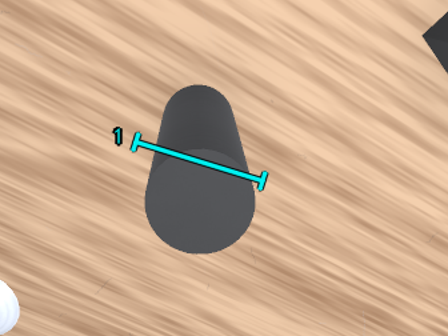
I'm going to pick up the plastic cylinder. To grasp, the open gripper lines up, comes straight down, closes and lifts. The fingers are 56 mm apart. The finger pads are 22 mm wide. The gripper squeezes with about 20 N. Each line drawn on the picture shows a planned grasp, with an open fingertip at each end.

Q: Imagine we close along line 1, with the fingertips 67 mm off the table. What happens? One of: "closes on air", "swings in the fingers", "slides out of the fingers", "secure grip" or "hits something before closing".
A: secure grip
